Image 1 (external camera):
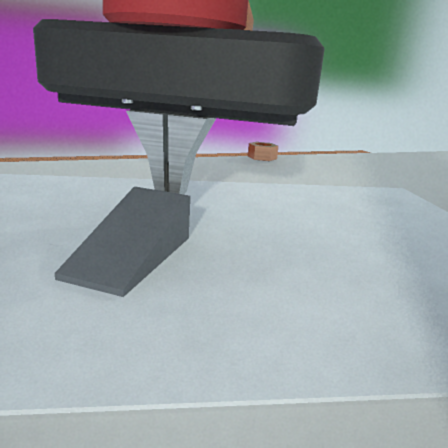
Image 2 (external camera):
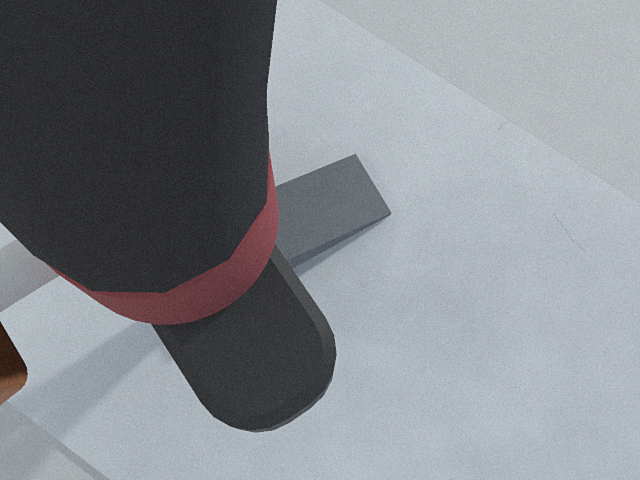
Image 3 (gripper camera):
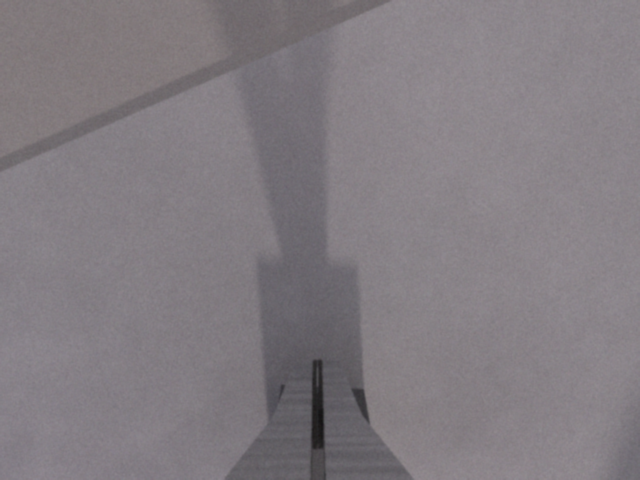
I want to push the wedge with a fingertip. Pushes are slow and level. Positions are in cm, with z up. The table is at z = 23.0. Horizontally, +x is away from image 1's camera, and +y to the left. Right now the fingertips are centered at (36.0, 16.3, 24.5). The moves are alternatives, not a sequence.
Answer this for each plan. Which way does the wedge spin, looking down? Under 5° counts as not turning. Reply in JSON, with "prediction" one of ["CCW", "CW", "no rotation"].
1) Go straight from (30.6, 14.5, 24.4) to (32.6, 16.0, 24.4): {"prediction": "CCW"}
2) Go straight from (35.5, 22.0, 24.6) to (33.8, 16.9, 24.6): {"prediction": "CW"}
